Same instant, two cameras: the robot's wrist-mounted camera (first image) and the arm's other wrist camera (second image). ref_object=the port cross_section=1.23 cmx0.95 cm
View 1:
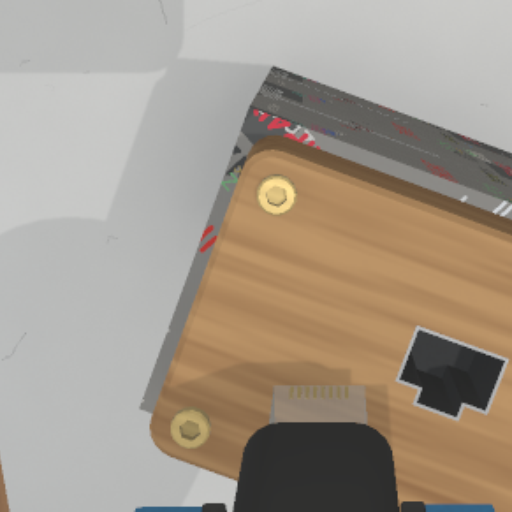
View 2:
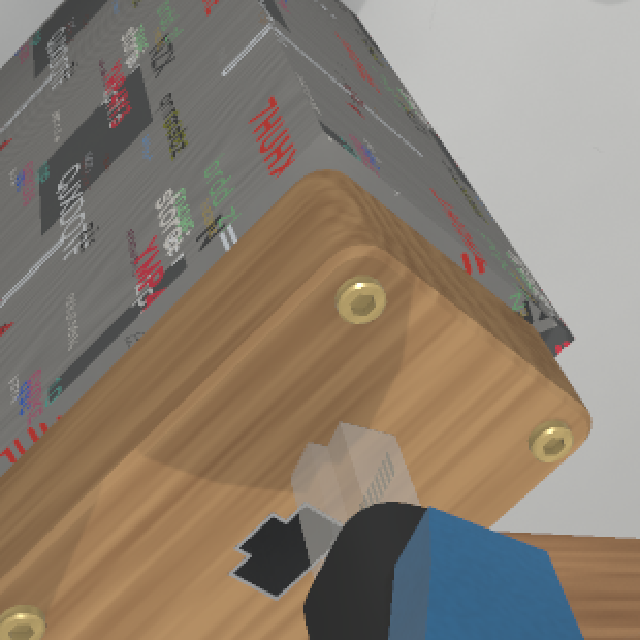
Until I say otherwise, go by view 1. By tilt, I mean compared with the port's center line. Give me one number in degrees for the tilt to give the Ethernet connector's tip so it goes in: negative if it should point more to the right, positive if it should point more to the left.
+2°
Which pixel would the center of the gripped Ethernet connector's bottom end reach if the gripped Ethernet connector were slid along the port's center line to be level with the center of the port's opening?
(319,391)
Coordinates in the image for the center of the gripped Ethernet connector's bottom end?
(319,409)
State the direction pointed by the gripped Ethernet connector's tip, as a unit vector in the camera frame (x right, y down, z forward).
[0.05, -0.14, 0.99]
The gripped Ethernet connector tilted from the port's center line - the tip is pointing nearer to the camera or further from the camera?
Nearer
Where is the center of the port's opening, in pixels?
(452,370)
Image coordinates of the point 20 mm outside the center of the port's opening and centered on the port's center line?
(476,429)
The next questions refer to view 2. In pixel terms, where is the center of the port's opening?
(290,552)
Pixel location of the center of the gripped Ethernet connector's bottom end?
(345,469)
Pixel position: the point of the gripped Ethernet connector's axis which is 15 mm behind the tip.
(375,569)
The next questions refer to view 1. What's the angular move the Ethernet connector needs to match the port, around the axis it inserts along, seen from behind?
21 degrees clockwise
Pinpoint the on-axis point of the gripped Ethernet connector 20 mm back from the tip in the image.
(317,489)
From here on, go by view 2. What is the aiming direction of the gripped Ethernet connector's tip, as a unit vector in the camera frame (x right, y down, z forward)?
[-0.20, -0.41, 0.89]
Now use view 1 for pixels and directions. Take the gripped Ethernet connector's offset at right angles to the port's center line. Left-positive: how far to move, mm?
-18.1 mm
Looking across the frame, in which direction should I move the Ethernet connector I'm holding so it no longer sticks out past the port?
To the right.
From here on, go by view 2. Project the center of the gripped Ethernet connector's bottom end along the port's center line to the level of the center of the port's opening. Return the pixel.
(331,431)
